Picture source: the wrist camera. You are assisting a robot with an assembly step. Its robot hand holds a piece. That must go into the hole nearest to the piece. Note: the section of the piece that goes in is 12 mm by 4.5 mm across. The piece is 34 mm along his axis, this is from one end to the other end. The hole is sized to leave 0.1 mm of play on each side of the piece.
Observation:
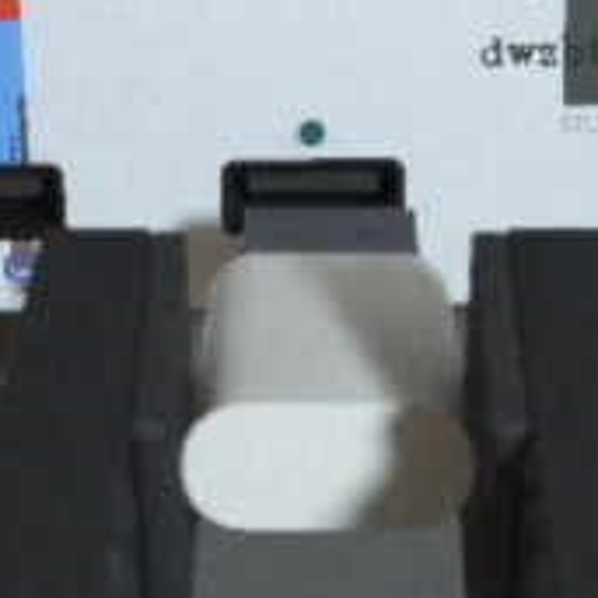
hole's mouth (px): (313, 197)
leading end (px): (330, 236)
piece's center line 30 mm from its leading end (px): (328, 429)
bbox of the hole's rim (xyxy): [229, 166, 395, 228]
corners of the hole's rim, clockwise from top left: (229, 169), (395, 166), (395, 225), (231, 228)
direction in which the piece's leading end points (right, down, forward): [0.00, -0.23, 0.97]
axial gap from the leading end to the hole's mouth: 7 mm
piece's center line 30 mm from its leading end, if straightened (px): (330, 450)
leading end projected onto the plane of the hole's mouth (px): (330, 196)
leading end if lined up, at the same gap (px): (312, 237)

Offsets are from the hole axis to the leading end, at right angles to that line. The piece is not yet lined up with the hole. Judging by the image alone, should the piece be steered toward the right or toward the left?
Toward the left

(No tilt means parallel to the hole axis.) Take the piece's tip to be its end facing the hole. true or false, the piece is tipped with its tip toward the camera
false

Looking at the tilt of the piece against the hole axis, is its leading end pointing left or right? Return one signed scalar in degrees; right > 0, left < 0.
0

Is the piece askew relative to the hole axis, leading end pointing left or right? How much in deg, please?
0°
